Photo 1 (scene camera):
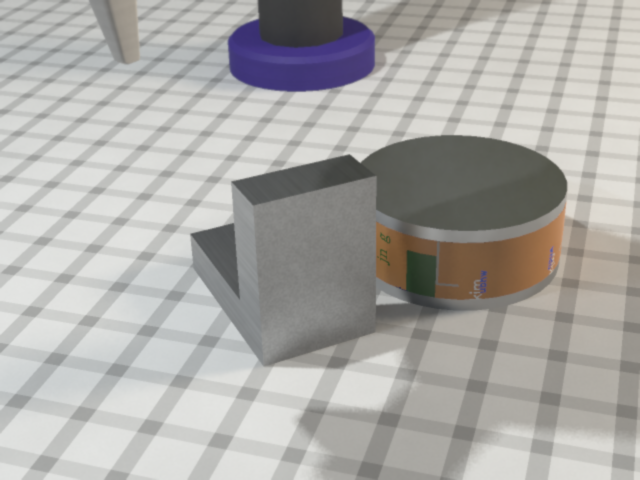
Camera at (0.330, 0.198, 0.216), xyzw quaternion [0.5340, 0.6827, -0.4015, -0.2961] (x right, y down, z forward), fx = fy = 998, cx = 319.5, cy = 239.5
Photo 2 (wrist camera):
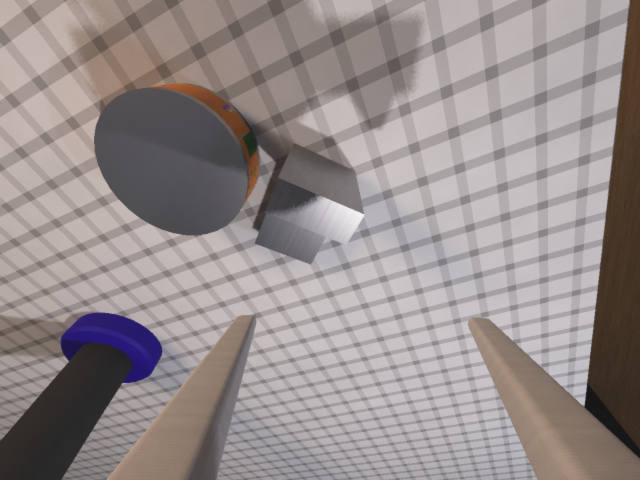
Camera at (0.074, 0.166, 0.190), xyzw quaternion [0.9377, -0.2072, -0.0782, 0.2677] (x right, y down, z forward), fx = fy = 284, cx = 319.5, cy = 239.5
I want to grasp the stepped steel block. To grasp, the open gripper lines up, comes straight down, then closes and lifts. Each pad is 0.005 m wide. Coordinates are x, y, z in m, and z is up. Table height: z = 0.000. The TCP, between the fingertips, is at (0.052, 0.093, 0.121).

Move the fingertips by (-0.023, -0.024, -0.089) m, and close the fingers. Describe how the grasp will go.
The fingers miss it, and close on air.

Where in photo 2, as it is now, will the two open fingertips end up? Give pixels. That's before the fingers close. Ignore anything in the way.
(275, 249) and (384, 249)

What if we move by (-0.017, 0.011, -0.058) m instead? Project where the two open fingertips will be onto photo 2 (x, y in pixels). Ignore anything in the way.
(243, 229) and (384, 228)

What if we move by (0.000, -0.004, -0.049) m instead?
(282, 249) and (429, 250)

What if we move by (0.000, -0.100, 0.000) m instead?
(360, 442) and (504, 447)

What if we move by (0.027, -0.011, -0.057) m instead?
(336, 233) and (482, 233)
